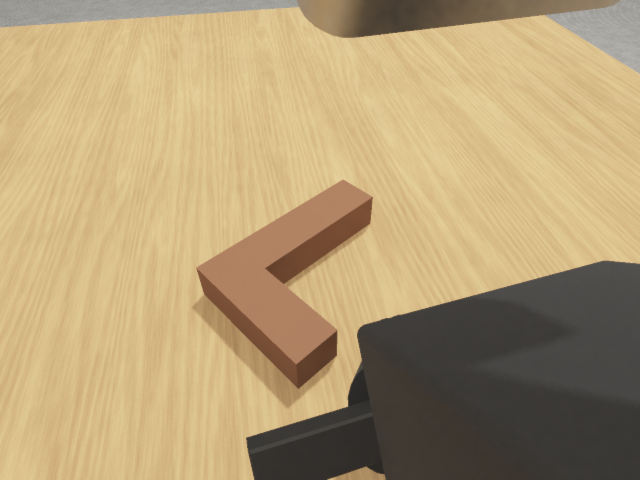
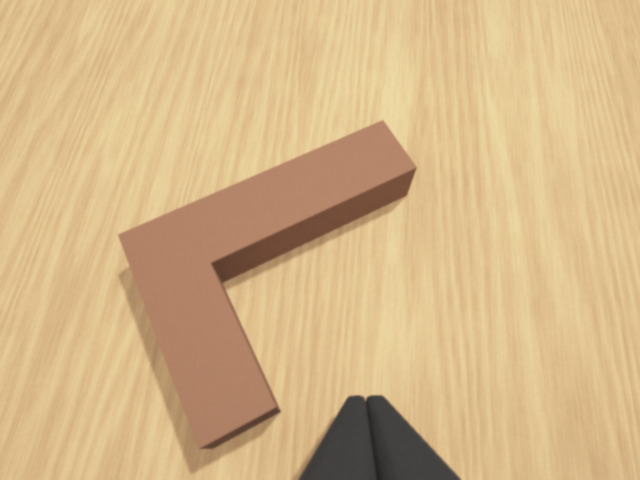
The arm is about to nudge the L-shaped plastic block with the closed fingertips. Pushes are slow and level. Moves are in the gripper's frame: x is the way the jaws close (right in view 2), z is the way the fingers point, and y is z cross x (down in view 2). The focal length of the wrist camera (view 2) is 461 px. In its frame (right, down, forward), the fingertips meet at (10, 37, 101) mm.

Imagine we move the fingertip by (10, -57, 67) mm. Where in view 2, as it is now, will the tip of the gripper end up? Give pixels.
(382, 90)

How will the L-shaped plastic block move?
It slides, and turns counterclockwise by about 25° (seen from above).

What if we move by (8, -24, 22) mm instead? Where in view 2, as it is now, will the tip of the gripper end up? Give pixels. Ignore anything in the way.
(392, 264)
